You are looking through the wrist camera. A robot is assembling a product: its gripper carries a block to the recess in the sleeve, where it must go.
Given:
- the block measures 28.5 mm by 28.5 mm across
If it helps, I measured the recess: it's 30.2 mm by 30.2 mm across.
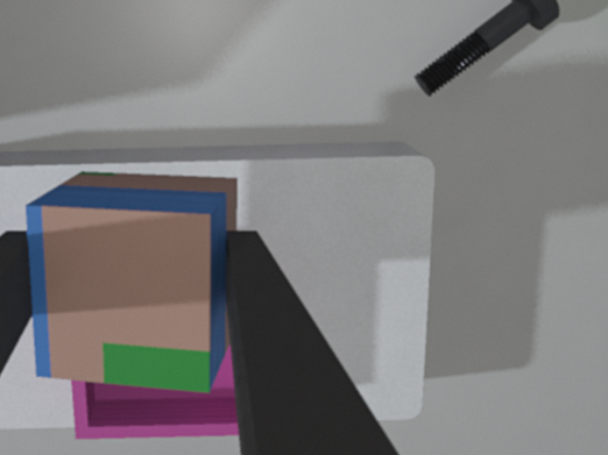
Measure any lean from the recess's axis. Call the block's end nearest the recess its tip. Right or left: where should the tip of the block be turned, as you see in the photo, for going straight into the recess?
left
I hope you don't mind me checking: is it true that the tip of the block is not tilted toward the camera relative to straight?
No
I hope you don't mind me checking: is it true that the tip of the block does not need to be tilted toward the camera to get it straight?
Yes
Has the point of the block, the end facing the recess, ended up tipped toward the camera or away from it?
Toward the camera
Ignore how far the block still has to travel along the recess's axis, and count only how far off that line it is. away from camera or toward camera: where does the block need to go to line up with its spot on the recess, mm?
away from camera, 22.8 mm
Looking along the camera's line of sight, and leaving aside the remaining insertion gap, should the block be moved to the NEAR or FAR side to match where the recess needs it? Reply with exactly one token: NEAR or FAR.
FAR
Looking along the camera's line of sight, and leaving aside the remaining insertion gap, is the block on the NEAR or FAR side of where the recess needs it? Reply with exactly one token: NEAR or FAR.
NEAR
